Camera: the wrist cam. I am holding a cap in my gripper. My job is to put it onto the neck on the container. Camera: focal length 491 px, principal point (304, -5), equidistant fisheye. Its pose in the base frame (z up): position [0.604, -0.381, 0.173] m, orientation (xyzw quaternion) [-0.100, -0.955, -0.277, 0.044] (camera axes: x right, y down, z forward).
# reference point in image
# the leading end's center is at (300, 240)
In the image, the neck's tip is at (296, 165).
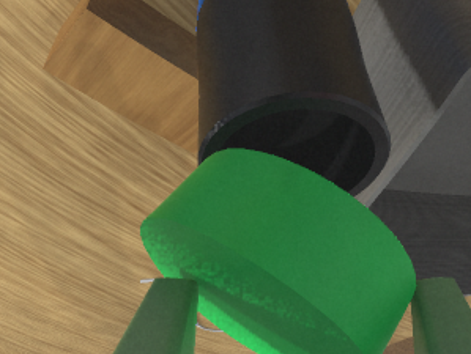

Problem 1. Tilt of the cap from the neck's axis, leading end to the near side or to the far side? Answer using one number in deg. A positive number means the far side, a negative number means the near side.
5

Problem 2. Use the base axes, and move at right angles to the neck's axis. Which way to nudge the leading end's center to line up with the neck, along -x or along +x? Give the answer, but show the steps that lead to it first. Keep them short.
Move right ≈ 1.7 mm, along [-1.00, 0.09, 0.00]
Move to the far side ≈ 0.4 mm, along [0.09, 1.00, 0.00]
x: 1.7 × -1.0 + 0.4 × 0.09 = -1.7 mm
So: -x

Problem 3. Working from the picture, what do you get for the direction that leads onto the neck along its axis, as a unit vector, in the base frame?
[0.00, 0.00, -1.00]

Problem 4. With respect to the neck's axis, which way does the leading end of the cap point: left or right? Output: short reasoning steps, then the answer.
Leading end at (300, 240)
10 mm back along its center line: (269, 282)
If it were straight, that would be at (308, 289)
The difference has a component of 37.1 px left
At about 5.96 px/mm, that's 37.1 / 5.96 = 6.2 mm
Its back end leans asin(6.2 / 10) = 38° that way, so its leading end points right
So: Right

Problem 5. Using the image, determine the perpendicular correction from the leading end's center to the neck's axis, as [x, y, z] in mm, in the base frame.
[-1.6, 0.5, 0.0]

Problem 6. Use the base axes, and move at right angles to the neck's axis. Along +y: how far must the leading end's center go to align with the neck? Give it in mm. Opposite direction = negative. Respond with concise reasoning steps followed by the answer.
Move right ≈ 1.7 mm, along [-1.00, 0.09, 0.00]
Move to the far side ≈ 0.4 mm, along [0.09, 1.00, 0.00]
y: 1.7 × 0.09 + 0.4 × 1.0 = 0.6 mm
So: 0.6

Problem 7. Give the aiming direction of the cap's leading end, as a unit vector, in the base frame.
[-0.61, 0.12, -0.78]

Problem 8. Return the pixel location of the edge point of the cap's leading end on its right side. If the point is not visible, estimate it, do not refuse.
(416, 286)

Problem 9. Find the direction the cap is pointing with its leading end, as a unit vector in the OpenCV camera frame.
[0.51, -0.44, 0.74]

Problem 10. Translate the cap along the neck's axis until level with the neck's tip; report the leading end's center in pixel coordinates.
(288, 165)

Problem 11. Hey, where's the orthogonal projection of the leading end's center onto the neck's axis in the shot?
(309, 240)
